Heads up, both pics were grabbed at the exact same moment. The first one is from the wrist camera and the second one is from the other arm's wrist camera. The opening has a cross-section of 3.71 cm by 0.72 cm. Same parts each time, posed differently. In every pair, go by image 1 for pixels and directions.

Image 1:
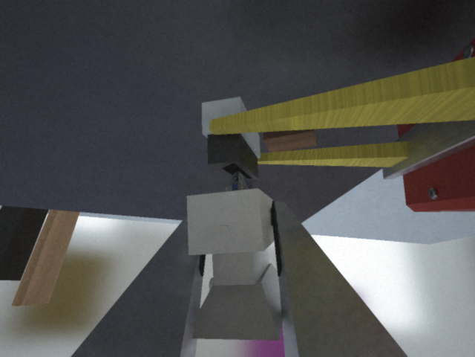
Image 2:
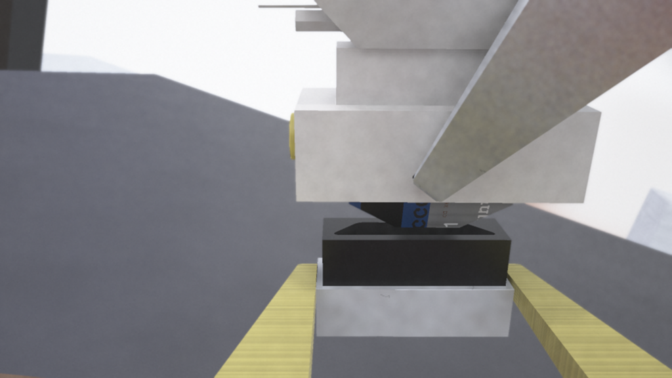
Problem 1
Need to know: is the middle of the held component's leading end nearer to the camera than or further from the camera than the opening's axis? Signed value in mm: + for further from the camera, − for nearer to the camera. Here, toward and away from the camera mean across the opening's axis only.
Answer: -3.1
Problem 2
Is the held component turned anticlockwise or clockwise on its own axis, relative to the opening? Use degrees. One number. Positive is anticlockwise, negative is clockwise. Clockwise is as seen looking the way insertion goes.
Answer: 0
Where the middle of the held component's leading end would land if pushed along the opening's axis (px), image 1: [239, 171]
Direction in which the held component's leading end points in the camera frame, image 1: [-0.08, -0.98, 0.19]

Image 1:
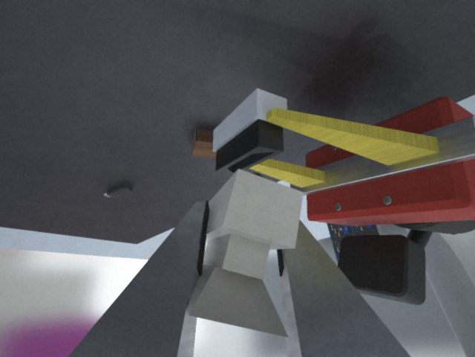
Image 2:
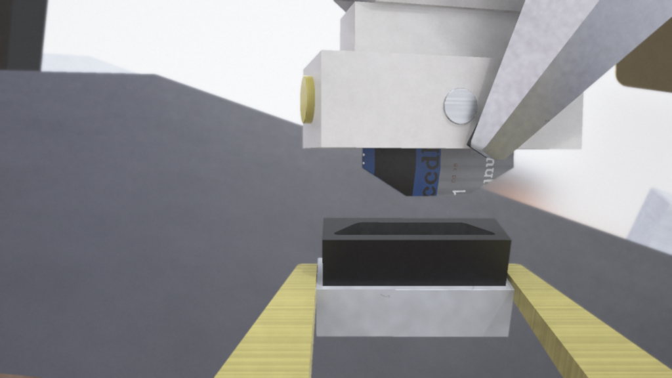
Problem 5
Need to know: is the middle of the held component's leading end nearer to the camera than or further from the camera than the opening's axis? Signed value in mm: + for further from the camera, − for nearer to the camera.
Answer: -4.1
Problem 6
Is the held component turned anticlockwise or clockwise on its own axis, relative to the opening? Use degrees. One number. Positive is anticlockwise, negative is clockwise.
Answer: 12
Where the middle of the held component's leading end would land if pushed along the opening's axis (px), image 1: [250, 160]
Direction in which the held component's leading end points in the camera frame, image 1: [0.24, -0.90, 0.38]

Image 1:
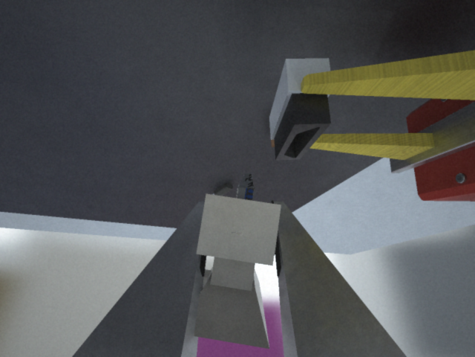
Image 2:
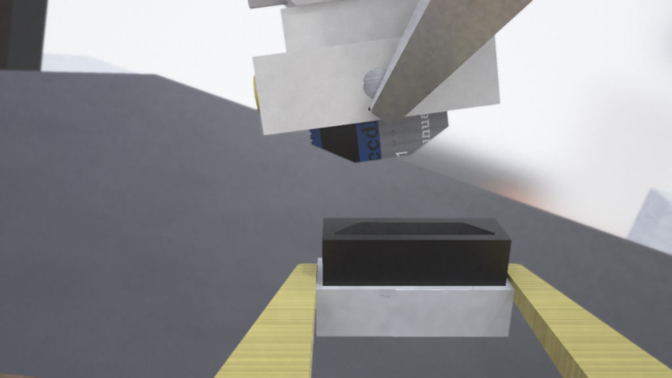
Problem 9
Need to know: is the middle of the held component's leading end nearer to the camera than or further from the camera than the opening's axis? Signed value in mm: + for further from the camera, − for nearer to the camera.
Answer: 2.3
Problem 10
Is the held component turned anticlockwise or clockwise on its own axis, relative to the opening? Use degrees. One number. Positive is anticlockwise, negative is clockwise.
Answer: 2
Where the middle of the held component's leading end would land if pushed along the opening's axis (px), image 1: [247, 151]
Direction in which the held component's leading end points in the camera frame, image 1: [0.15, -0.98, 0.09]

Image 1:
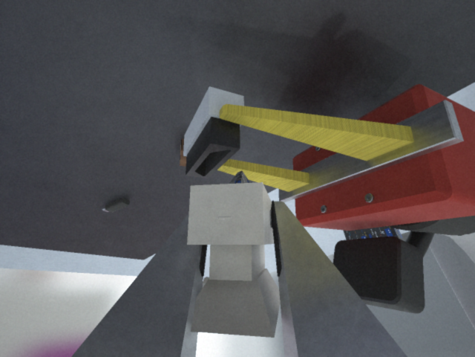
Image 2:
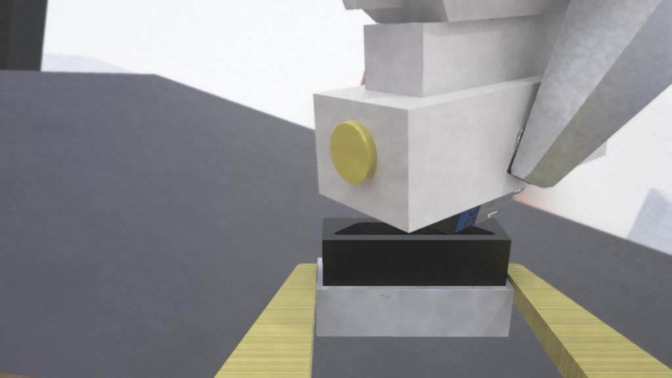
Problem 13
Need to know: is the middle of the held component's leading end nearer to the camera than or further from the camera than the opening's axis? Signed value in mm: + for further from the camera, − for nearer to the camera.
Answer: -4.3
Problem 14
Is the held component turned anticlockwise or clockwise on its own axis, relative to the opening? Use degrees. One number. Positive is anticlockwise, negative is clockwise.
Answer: 36
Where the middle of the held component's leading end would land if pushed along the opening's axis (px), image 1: [242, 160]
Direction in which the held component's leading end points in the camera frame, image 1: [0.00, -0.96, 0.26]

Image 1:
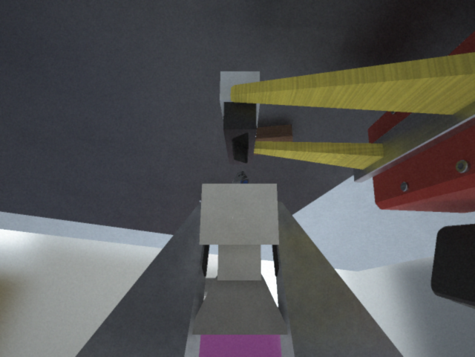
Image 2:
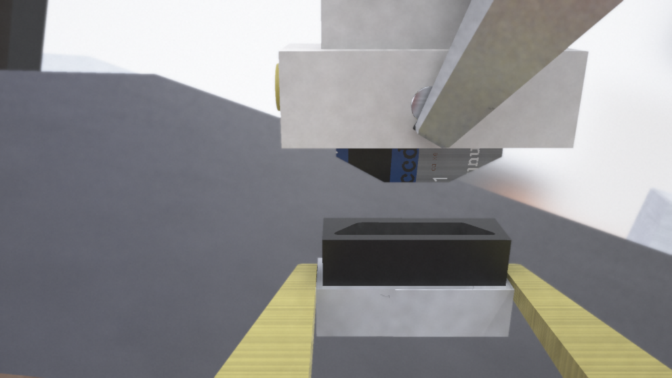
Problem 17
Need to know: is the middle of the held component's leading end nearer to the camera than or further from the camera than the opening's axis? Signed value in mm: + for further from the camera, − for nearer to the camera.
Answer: 0.0
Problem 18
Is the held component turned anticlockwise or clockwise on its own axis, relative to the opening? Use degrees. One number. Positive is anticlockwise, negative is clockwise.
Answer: 0
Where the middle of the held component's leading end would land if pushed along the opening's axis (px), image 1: [240, 150]
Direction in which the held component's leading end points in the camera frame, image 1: [0.00, -0.96, 0.26]

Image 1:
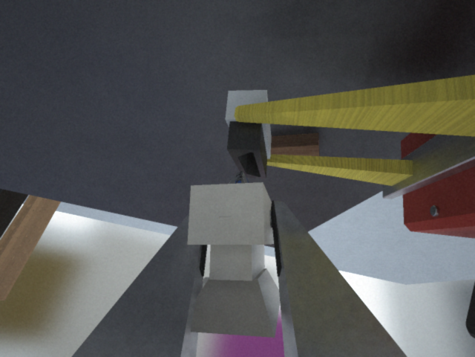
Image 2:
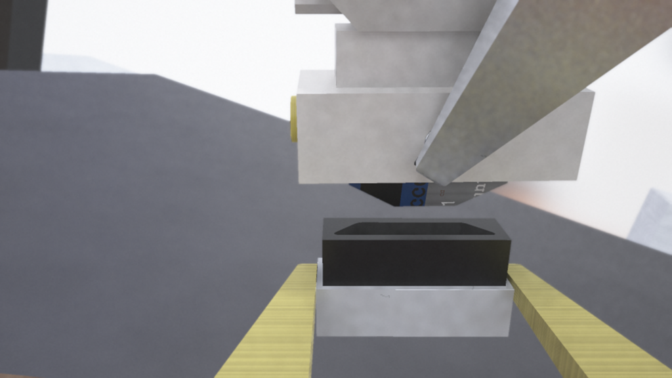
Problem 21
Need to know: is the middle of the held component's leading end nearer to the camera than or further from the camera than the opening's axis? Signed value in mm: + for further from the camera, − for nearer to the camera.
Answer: -2.3
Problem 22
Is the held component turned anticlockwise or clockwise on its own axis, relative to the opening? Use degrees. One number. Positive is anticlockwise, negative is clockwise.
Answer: 2
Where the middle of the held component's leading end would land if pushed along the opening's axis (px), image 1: [243, 164]
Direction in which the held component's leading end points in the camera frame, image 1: [0.00, -0.96, 0.26]
